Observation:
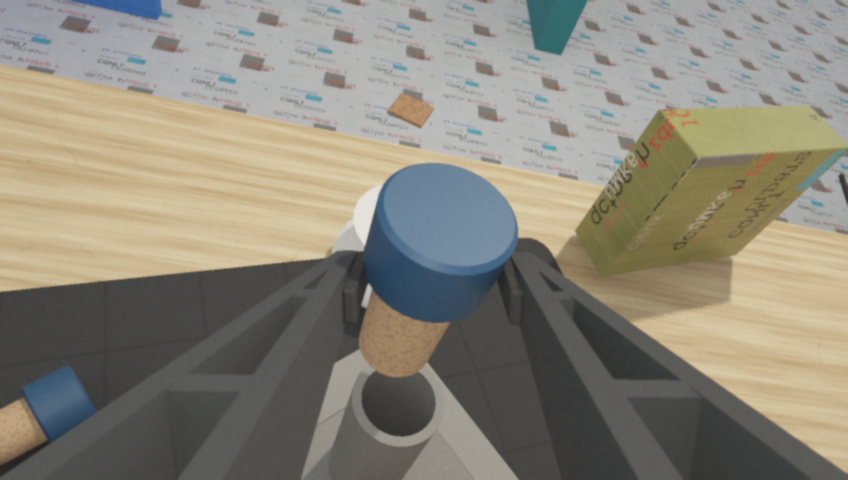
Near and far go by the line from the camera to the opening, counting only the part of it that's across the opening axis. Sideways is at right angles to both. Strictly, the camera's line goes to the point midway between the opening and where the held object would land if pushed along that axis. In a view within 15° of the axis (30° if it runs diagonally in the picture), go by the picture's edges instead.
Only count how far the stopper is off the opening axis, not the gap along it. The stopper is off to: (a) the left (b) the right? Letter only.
a
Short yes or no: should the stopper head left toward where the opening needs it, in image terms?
No
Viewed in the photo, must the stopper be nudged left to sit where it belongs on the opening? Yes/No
No
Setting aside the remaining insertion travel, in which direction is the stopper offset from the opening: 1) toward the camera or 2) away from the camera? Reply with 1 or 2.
2
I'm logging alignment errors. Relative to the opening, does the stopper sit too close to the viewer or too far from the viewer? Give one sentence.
It sits too far from the viewer.
